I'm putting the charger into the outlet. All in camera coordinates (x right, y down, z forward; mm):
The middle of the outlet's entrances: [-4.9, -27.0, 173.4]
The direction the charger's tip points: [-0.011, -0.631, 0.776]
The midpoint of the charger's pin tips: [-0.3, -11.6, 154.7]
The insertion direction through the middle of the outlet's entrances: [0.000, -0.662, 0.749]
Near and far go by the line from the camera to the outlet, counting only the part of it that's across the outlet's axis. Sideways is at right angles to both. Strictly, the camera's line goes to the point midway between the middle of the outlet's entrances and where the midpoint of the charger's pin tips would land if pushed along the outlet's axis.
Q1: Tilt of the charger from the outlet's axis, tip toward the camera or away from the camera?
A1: Away

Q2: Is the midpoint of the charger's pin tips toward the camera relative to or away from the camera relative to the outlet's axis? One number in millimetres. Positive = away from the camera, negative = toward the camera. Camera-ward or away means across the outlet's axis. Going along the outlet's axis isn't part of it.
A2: -1

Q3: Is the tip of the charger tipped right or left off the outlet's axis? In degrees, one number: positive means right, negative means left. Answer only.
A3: -1

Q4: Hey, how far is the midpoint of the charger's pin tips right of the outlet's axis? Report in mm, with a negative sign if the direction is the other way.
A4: 5
